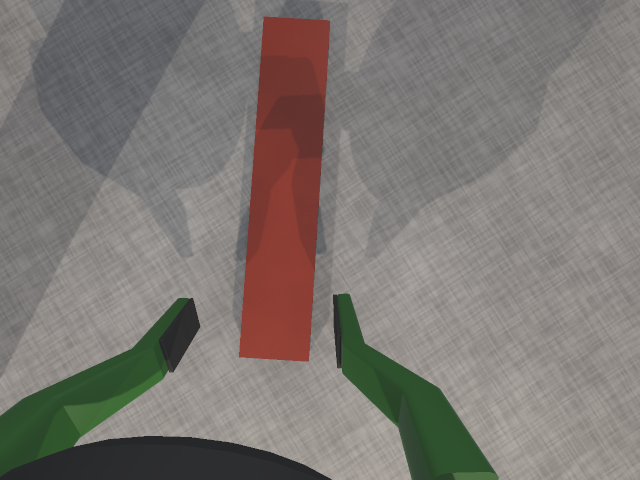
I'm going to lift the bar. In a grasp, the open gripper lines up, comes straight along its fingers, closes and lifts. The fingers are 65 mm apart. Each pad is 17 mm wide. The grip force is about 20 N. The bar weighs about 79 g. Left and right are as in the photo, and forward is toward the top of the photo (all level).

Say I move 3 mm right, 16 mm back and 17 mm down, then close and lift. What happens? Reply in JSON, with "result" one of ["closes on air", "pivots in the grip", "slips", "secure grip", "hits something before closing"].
{"result": "secure grip"}

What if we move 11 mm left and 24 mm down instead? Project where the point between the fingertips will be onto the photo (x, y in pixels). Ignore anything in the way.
(254, 300)
